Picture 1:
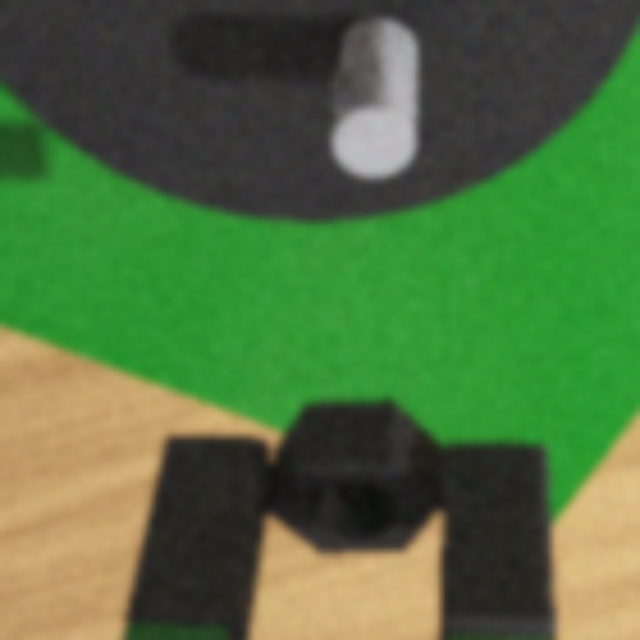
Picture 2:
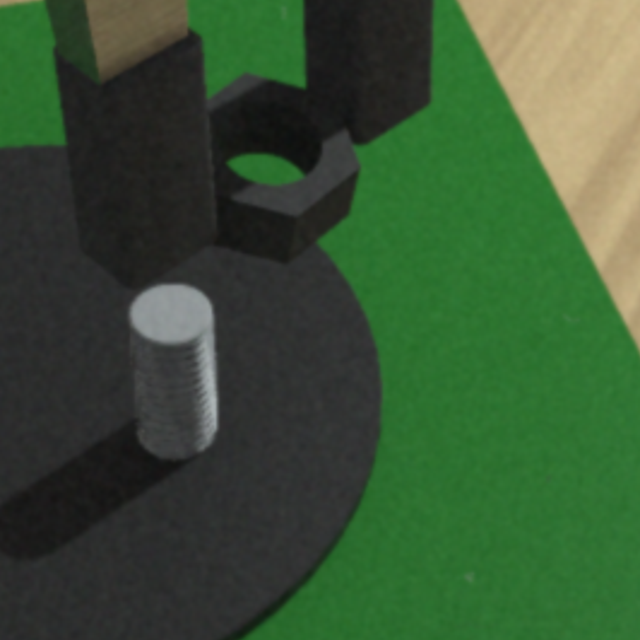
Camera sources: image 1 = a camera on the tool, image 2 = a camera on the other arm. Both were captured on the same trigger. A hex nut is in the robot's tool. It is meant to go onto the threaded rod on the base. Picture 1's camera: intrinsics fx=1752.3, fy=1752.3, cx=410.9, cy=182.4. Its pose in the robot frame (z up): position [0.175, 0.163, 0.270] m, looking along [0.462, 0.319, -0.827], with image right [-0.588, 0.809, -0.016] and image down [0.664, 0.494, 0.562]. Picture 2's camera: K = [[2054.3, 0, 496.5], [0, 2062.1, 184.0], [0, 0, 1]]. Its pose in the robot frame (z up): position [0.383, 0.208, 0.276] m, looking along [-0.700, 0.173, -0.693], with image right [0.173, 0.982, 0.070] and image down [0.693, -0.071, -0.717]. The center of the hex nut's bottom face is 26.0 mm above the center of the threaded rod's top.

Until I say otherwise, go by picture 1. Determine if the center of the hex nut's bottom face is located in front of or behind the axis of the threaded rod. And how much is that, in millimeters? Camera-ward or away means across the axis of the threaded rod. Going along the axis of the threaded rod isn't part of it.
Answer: 13.9 mm behind
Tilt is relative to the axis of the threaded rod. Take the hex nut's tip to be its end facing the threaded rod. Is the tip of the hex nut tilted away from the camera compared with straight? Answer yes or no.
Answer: no
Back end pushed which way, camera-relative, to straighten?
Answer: Toward the camera.
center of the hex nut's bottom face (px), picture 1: (357, 444)
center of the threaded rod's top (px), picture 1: (372, 144)
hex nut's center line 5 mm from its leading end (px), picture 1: (354, 492)
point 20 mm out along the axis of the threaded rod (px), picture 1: (364, 273)
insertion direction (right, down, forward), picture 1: [0.02, -0.56, 0.83]
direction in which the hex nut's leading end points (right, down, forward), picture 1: [0.02, -0.71, 0.71]
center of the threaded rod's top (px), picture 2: (170, 312)
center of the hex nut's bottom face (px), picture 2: (261, 194)
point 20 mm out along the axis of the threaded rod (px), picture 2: (161, 157)
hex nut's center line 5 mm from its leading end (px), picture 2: (268, 156)
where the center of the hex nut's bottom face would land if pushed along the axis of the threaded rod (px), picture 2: (264, 400)
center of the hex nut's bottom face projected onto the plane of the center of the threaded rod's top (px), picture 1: (368, 262)
